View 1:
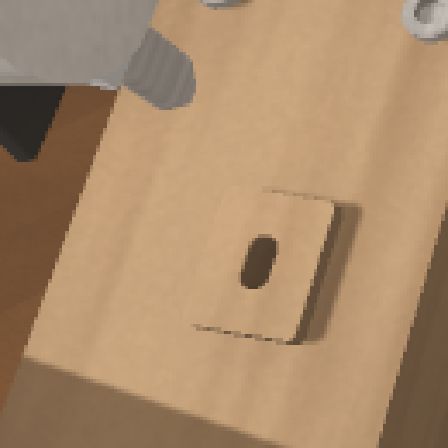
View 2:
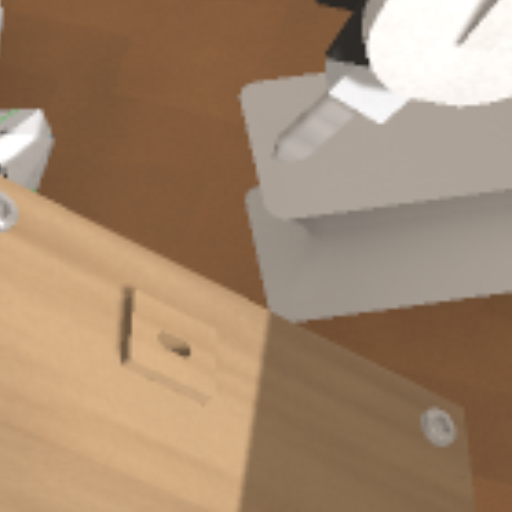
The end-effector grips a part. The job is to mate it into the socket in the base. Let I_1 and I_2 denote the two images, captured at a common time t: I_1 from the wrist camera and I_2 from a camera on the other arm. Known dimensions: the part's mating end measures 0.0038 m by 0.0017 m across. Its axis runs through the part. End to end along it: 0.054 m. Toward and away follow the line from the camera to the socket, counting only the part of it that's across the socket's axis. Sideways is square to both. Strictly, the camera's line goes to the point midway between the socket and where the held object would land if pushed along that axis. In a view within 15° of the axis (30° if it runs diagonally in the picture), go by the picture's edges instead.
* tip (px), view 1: (189, 94)
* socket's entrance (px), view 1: (259, 262)
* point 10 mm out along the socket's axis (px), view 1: (195, 230)
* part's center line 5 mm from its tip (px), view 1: (151, 66)
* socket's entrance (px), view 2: (174, 343)
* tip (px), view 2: (278, 159)
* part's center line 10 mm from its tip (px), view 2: (344, 100)
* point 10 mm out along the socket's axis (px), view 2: (231, 299)
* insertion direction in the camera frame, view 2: [-0.58, 0.56, 0.59]
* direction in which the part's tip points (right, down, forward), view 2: [-0.58, 0.60, 0.55]
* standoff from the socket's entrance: 25 mm
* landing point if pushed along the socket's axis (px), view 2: (132, 281)
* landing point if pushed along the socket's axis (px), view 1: (348, 200)
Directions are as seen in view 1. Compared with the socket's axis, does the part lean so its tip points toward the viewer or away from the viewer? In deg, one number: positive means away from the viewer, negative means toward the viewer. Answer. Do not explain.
2.7
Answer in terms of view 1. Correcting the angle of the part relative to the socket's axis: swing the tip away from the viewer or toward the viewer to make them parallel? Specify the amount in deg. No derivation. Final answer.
toward, 2.7°
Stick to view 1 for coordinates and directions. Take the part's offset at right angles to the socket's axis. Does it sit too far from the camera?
No.
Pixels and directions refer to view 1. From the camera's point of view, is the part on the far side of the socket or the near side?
The near side
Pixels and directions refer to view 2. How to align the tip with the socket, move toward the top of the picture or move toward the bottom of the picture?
down
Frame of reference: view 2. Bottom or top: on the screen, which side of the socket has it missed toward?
top
